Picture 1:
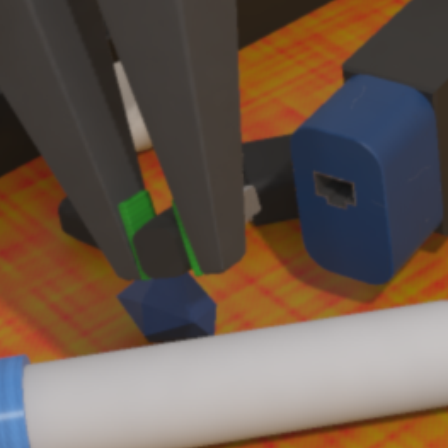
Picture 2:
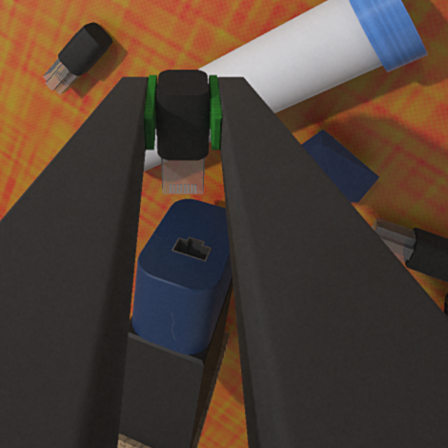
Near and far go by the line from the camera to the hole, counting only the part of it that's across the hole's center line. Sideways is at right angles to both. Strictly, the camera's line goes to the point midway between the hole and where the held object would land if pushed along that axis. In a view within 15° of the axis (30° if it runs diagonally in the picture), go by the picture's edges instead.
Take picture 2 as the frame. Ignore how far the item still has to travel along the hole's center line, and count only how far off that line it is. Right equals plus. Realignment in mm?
5.5 mm

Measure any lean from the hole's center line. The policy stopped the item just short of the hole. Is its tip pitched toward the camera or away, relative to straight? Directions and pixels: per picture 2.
Its tip is pitched away from the camera.

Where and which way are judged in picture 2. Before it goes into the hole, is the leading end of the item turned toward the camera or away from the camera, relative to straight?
away

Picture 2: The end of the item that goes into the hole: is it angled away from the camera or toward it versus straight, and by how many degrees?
Away from the camera, 12°

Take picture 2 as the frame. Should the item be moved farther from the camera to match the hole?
Yes

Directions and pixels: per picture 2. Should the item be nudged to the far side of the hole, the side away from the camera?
Yes

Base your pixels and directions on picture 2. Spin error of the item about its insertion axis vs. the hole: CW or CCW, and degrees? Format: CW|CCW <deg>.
CCW 19

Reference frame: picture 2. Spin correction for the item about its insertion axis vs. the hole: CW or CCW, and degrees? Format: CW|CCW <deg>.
CW 19

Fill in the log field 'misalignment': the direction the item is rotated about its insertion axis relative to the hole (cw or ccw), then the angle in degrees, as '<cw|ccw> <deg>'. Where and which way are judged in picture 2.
ccw 19

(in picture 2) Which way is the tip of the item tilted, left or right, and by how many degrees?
Right, 5 degrees

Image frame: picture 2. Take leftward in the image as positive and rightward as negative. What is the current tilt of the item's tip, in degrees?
-5°

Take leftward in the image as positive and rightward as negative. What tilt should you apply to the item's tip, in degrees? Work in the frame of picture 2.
5°
